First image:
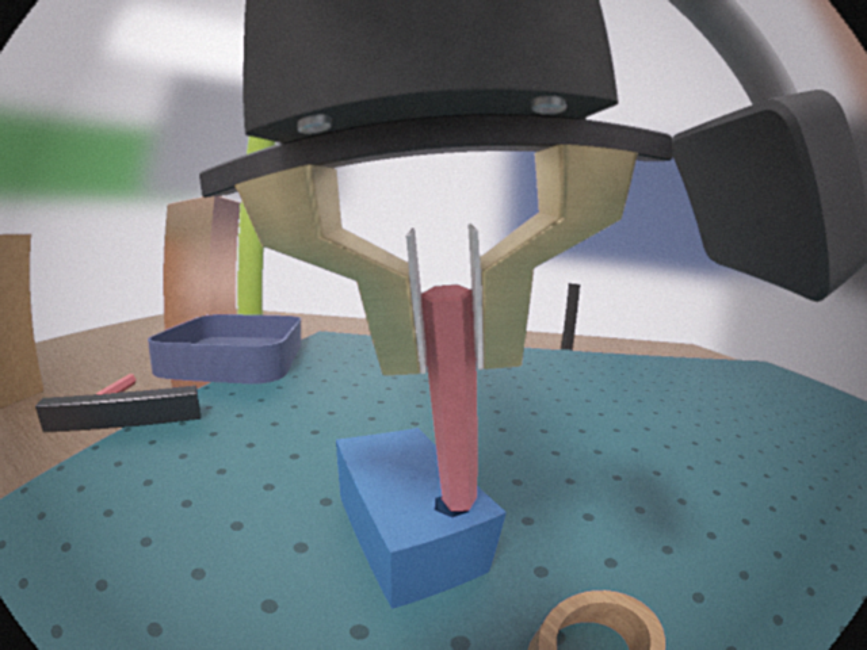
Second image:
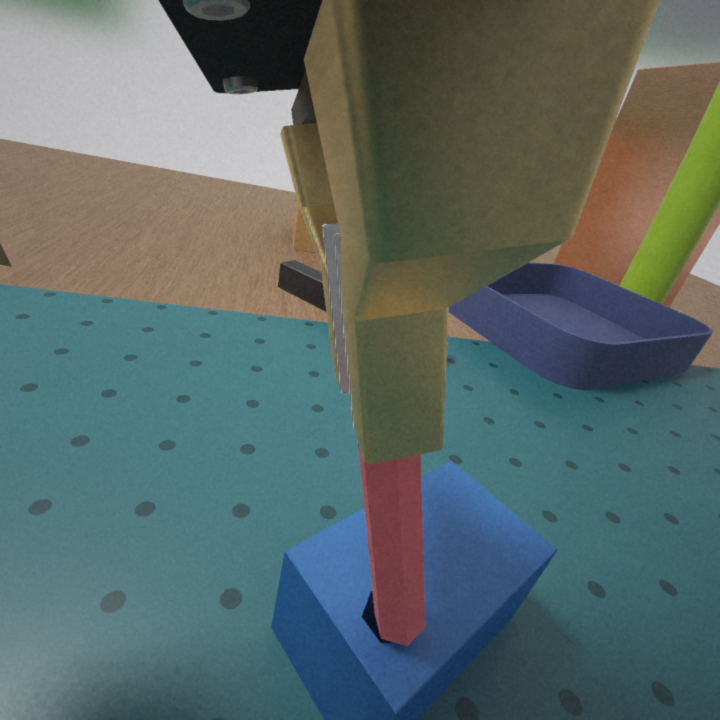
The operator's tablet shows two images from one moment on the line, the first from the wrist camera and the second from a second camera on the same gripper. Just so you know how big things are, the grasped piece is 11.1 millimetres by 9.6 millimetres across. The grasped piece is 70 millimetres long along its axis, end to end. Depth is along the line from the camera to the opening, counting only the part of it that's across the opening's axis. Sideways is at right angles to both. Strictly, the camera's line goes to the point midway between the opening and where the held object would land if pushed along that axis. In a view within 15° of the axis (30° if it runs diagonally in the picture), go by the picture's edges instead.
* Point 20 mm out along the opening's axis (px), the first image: (458, 455)
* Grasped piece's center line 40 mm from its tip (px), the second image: (390, 472)
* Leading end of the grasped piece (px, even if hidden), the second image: (399, 622)
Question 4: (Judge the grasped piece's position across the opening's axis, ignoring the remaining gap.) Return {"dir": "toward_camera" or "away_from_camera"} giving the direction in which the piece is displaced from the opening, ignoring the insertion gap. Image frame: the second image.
{"dir": "toward_camera"}
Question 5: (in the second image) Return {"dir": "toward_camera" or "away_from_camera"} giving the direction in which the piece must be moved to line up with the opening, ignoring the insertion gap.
{"dir": "away_from_camera"}
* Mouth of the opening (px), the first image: (451, 505)
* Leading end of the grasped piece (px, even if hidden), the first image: (459, 499)
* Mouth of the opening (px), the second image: (389, 615)
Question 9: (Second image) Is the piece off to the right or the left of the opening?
It's off to the right.
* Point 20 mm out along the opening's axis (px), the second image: (413, 558)
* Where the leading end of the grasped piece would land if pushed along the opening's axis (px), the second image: (397, 626)
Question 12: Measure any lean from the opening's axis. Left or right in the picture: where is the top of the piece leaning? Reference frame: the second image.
Left
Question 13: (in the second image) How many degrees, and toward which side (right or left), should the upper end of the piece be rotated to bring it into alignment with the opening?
17° to the right
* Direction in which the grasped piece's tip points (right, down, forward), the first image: [0.08, 0.91, 0.41]
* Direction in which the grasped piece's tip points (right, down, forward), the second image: [0.08, 0.91, 0.41]
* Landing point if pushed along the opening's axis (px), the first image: (459, 502)
